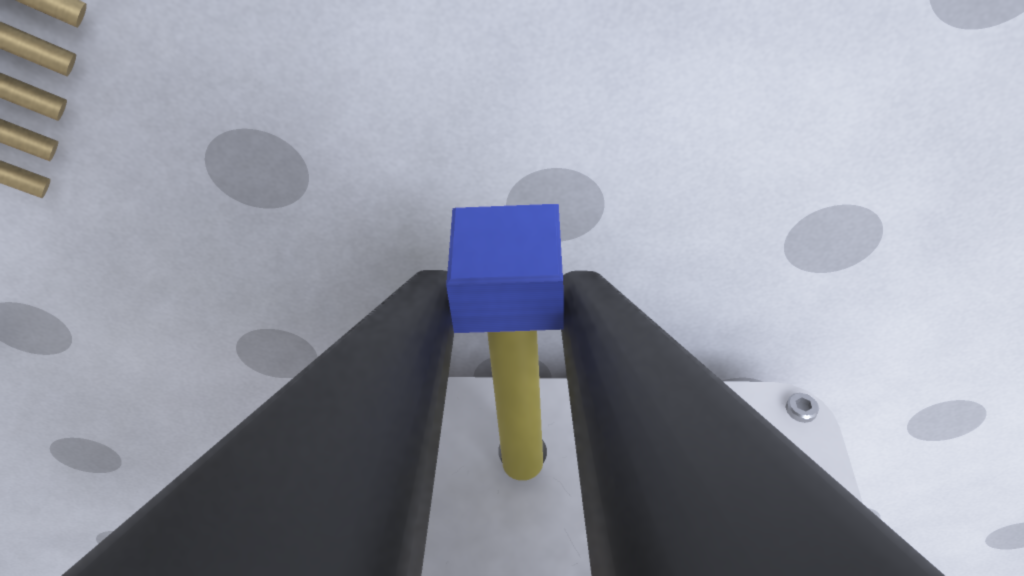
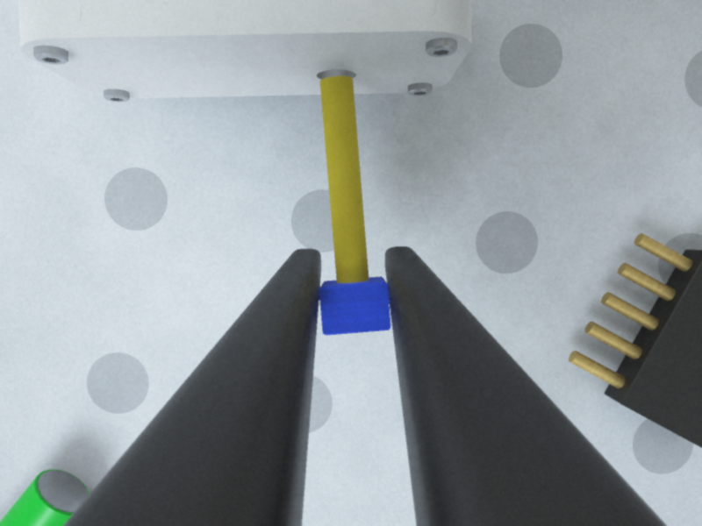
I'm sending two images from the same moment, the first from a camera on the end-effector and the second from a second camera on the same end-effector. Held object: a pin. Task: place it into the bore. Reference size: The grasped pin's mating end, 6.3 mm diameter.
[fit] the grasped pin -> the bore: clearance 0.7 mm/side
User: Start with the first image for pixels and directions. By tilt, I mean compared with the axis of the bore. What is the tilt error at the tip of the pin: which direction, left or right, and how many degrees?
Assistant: Right, 3°
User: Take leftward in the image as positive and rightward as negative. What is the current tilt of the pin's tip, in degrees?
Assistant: -3°
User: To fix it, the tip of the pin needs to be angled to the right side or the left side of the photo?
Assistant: It needs to be angled to the left side.
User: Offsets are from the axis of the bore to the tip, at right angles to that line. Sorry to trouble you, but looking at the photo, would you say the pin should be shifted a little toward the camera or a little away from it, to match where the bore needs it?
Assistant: away
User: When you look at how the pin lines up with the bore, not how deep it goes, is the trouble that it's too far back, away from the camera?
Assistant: No
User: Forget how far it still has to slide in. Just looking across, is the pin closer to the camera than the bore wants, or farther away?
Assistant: closer
